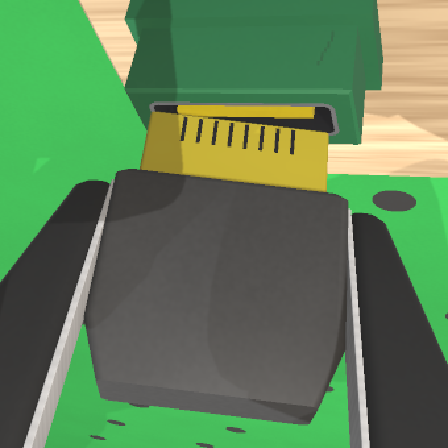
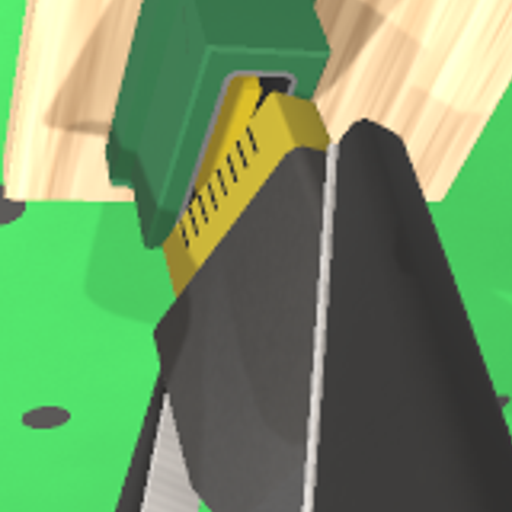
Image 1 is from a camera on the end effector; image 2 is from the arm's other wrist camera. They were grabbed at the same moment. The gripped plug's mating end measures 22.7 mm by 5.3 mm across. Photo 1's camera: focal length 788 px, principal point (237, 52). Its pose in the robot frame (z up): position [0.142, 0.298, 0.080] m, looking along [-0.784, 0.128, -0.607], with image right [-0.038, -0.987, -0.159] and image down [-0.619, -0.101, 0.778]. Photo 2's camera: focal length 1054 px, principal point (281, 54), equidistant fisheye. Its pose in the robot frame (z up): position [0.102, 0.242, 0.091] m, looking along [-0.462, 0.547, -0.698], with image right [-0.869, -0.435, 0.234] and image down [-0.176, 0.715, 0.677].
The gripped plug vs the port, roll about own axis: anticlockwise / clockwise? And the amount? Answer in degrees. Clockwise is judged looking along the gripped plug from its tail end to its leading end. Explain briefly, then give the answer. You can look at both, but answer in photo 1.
Across its leading end, its midline runs from (151, 120) to (326, 142)
Matched to the port, that would run from (155, 133) to (326, 129)
So it's rolled about 16° clockwise
Answer: 16 degrees clockwise
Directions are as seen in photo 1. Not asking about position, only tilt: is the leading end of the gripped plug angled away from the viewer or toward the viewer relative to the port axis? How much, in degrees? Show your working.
If it were straight, the gripped plug would be seen about 58° from end-on
It's seen about 58° from end-on
Its tail end leans 58 - 58 = 0°
Answer: 0 degrees
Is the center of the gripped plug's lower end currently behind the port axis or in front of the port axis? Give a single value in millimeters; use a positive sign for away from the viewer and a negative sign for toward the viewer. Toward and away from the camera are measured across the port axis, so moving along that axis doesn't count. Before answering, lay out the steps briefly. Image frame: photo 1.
Photo 1: leading end at (238, 131), port at (243, 118)
Photo 2: leading end at (234, 177), port at (231, 160)
Let g be the gap along the axis, d the offset away from photo 1's camera, and s the offset to the right in photo 1
s ≈ -0.2 mm
In photo 1 it looks 1.7 mm out along the axis: 0.84 g + 0.54 d = 1.7
In photo 2 it looks -0.1 mm across the axis (right is positive): 0.74 d + 0.67 s = -0.1
Solving: g = 2.0 mm, d = 0.0 mm
Answer: 0.0
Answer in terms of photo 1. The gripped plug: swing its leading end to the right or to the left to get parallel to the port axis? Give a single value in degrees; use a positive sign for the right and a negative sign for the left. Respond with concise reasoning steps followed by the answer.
Leading end at (238, 131)
30 mm back along its center line: (209, 371)
If it were straight, that would be at (194, 369)
The difference has a component of 15.6 px to the right
At about 9.44 px/mm, that's 15.6 / 9.44 = 1.7 mm
Its tail end leans asin(1.7 / 30) = 3° that way, so its leading end points to the left
Answer: 3
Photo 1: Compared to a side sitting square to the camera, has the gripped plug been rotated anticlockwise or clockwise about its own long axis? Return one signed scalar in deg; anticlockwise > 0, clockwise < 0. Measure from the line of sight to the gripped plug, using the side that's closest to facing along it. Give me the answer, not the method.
0
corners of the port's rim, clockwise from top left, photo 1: (152, 104), (329, 106), (335, 133), (164, 129)
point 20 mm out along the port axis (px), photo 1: (216, 263)
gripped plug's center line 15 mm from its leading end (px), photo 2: (275, 297)
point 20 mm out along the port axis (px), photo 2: (278, 329)
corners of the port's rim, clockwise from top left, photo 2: (231, 74), (292, 77), (231, 233), (177, 233)
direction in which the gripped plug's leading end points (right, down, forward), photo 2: [-0.27, -0.64, 0.72]
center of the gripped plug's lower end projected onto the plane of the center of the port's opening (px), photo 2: (230, 162)
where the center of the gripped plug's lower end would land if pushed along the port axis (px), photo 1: (241, 118)
